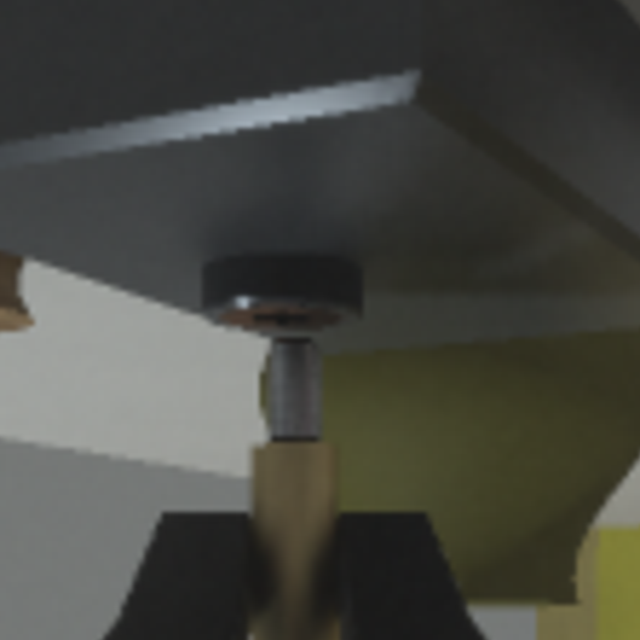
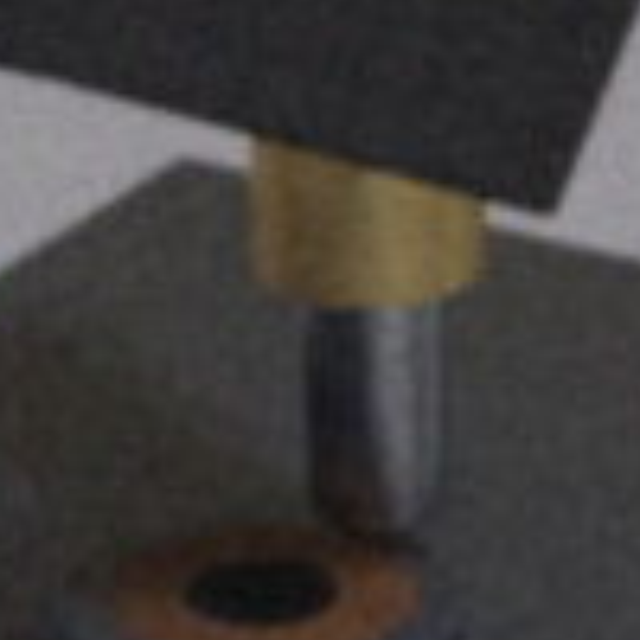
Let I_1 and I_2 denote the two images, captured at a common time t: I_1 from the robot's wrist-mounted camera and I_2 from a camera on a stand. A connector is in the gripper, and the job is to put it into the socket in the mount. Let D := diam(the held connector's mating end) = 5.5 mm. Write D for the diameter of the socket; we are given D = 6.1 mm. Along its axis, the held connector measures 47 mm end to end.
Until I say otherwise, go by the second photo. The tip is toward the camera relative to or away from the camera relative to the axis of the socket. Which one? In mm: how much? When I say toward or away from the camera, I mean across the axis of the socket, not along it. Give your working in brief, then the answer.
The second photo: tip at (379, 518), socket at (260, 593)
The first photo: tip at (294, 340), socket at (281, 318)
Let g be the gap along the axis, d the offset away from the second photo's camera, and s the offset to the right in the second photo
s ≈ 4.7 mm
In the second photo it looks 2.8 mm out along the axis: 0.89 g + 0.45 d - 0.01 s = 2.8
In the first photo it looks 1.3 mm across the axis (right is positive): 0.87 d - 0.49 s = 1.3
Solving: g = 1.1 mm, d = 4.1 mm
Answer: away, 4.1 mm
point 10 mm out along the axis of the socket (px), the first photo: (281, 419)
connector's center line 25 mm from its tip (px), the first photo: (294, 588)
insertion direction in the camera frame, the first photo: [0.00, -0.99, 0.11]
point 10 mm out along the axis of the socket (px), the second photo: (255, 356)
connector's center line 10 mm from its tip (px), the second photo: (371, 283)
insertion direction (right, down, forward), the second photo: [0.02, 0.84, 0.54]
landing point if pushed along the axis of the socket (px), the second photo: (379, 543)
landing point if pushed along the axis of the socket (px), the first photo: (294, 329)
